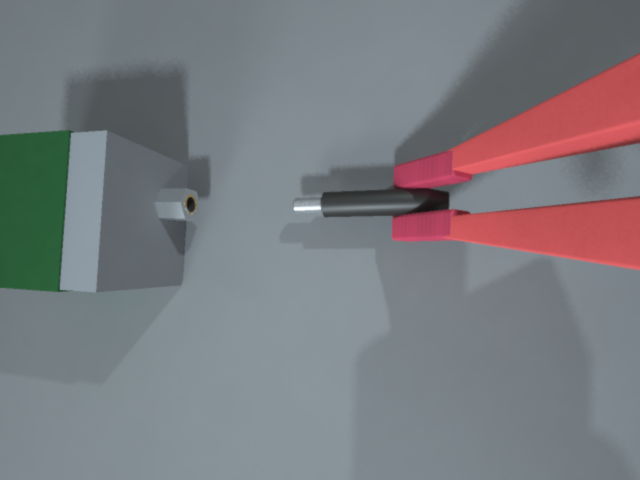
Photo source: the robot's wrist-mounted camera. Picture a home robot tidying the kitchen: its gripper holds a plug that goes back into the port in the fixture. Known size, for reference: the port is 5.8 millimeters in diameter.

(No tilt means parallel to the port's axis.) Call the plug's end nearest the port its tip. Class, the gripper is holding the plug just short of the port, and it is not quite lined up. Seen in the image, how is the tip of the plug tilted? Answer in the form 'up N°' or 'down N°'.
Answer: down 2°
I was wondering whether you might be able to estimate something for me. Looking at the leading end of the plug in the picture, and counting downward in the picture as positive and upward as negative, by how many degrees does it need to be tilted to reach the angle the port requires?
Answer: -2°
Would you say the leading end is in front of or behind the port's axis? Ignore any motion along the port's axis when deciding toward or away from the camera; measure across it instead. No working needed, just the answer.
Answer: behind
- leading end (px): (294, 205)
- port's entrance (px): (190, 204)
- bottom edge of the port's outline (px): (191, 212)
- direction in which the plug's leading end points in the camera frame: [-0.97, 0.00, 0.25]
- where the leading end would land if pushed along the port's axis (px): (197, 205)
